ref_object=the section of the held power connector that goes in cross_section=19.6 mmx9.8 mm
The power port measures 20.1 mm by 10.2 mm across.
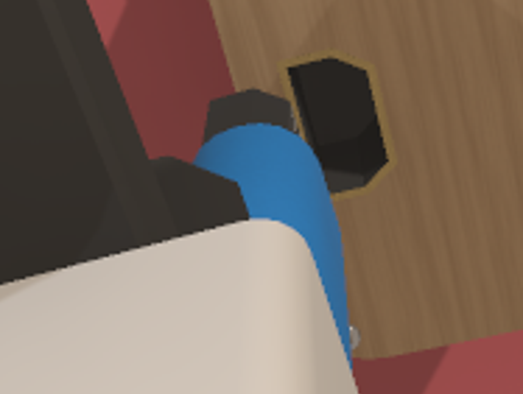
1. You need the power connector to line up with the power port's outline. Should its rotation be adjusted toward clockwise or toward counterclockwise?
It should be adjusted toward clockwise.
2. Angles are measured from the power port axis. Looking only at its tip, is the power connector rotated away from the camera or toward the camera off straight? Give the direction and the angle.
Away from the camera, 3°
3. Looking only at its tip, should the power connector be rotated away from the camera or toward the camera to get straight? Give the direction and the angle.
Toward the camera, 3°
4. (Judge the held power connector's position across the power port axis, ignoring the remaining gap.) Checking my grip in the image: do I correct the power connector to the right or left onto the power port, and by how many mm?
Right, 9.9 mm
